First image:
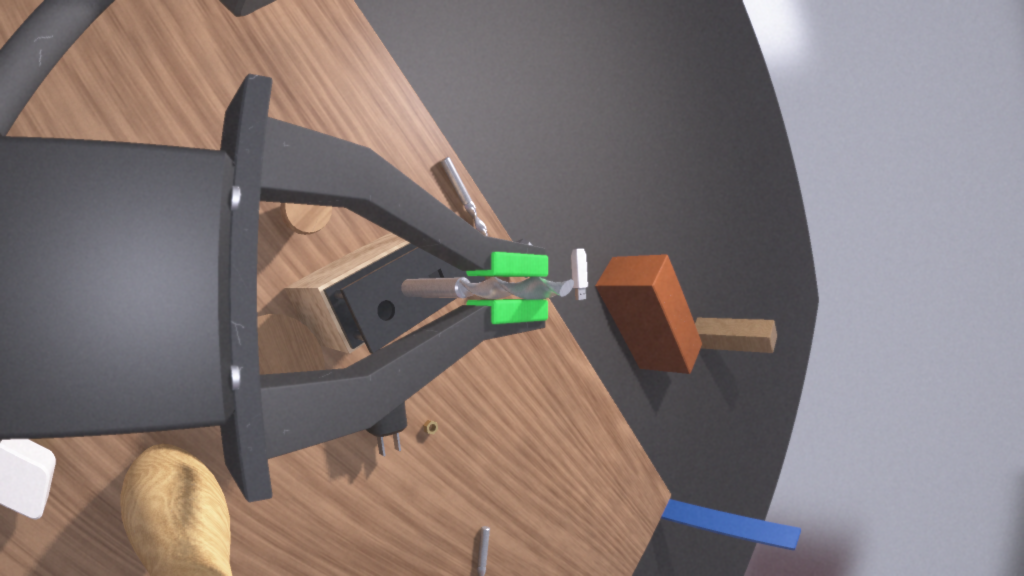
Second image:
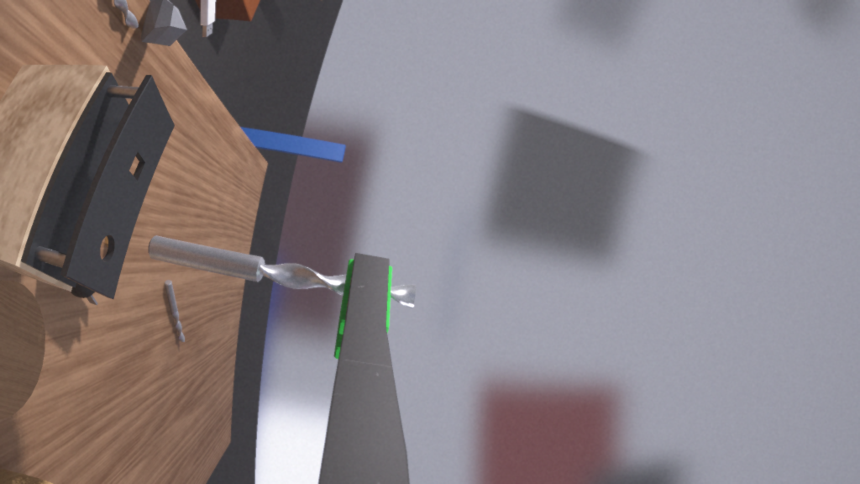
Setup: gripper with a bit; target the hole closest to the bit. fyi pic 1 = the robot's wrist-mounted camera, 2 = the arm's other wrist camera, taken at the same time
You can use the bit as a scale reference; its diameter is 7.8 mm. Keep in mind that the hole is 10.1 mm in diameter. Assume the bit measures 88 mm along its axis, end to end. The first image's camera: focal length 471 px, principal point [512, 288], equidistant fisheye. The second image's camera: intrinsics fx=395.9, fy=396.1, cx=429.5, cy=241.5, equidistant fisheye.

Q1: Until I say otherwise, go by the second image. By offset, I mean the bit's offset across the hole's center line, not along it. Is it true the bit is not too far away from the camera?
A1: Yes
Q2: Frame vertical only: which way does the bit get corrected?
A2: Toward the bottom
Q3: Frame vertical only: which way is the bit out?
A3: Toward the top
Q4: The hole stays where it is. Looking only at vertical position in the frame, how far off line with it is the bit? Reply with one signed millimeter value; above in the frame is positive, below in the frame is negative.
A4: +4.2 mm
